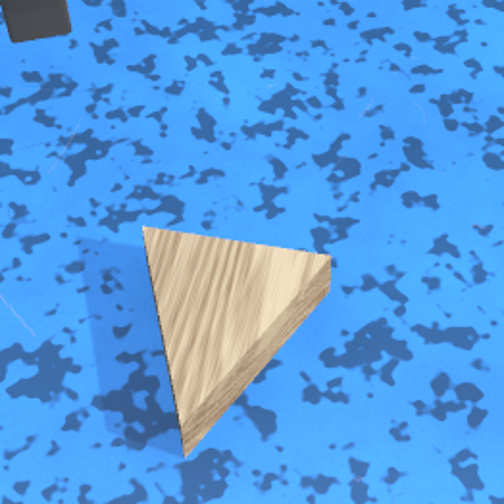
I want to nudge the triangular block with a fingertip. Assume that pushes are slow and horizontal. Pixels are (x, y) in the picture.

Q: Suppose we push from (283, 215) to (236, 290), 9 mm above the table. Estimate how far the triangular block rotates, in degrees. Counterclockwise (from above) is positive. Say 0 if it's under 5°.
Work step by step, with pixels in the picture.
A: In the picture, it goes mostly down.
The center of mass is at (220, 315).
The push's line passes through the center of mass.
Pushing down, through the center of mass, slides it with almost no turn.
Answer: 0
